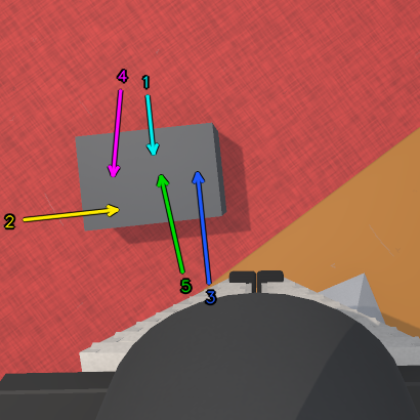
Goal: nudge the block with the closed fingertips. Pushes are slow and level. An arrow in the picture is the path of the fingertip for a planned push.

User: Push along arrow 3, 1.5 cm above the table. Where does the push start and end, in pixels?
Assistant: From [209, 283] to [197, 173]

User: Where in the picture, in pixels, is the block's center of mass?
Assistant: [156, 177]

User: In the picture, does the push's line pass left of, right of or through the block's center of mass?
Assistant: Right of it

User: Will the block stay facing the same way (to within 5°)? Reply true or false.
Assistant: false
